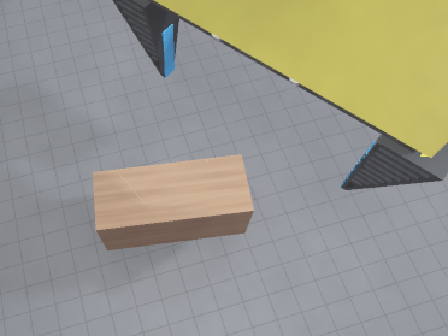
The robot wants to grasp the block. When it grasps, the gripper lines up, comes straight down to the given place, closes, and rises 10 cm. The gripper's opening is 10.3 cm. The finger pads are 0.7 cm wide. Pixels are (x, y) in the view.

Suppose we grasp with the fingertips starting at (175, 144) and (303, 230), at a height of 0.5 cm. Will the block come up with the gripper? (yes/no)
no
